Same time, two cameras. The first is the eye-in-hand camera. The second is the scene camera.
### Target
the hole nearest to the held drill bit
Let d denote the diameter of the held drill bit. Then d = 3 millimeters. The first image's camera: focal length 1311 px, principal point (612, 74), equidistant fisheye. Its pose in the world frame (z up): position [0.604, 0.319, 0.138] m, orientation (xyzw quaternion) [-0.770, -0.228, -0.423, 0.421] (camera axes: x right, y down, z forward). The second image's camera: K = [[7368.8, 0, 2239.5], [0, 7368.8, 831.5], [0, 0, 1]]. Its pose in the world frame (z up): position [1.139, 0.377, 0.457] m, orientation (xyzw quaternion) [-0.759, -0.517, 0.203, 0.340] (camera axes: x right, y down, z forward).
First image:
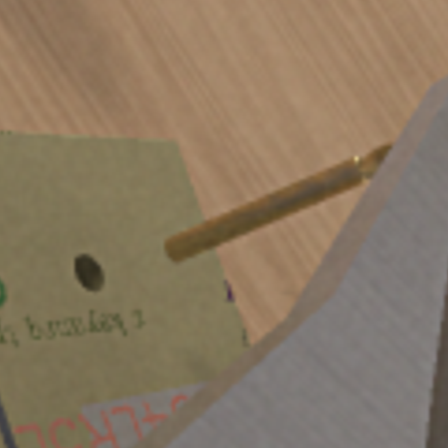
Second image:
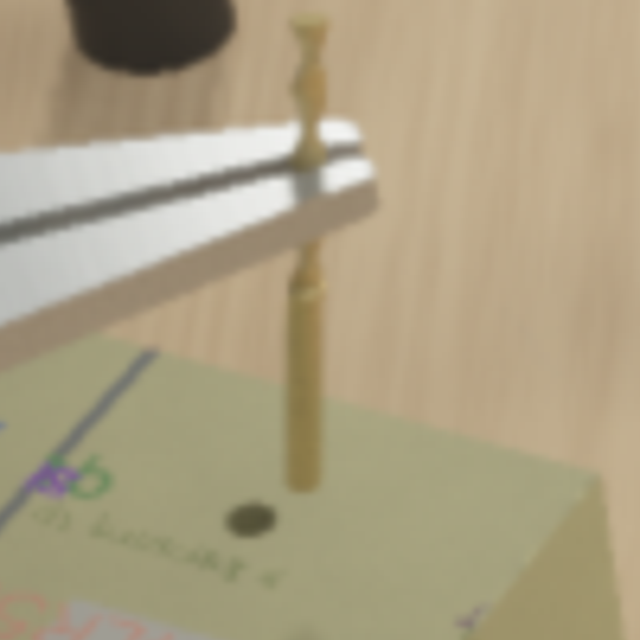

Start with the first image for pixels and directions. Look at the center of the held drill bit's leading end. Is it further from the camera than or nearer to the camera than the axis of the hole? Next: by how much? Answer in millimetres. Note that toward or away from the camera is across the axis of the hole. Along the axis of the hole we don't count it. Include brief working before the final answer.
The first image: leading end at (170, 251), hole at (89, 273)
The second image: leading end at (303, 482), hole at (250, 520)
Let g be the gap along the axis, d the offset away from the first image's camera, and s the offset downward in the first image
s ≈ 2.4 mm
In the first image it looks 9.0 mm out along the axis: 0.76 g + 0.65 d - 0.01 s = 9.0
In the second image it looks 4.8 mm across the axis (right is positive): 0.94 d - 0.35 s = 4.8
Solving: g = 6.7 mm, d = 6.0 mm
Answer: 6.0 mm further

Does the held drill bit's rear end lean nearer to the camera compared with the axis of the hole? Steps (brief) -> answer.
Leading end at (170, 251)
20 mm back along its center line: (327, 183)
If it were straight, that would be at (306, 173)
The difference has a component of 16.4 px further from the camera
At about 4.89 px/mm, that's 16.4 / 4.89 = 3.4 mm
Its rear end leans asin(3.4 / 20) = 10° that way, so its leading end points nearer to the camera
Answer: No

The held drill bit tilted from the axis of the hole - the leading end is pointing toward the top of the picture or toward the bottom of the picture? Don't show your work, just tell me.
Up

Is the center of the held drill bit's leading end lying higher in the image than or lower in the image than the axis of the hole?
Lower
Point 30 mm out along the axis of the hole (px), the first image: (292, 153)
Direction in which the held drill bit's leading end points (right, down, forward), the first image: [-0.91, 0.39, 0.12]
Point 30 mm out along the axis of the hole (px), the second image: (197, 241)
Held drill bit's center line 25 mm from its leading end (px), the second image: (305, 276)
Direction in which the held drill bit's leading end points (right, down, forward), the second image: [-0.21, 0.63, 0.75]
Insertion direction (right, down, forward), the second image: [-0.04, 0.73, 0.69]
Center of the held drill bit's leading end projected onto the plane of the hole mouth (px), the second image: (314, 543)
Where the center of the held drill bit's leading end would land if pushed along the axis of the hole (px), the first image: (129, 274)

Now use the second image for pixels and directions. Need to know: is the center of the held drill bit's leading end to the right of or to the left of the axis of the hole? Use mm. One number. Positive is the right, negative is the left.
4.8

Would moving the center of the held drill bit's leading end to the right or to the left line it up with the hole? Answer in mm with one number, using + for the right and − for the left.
-4.8
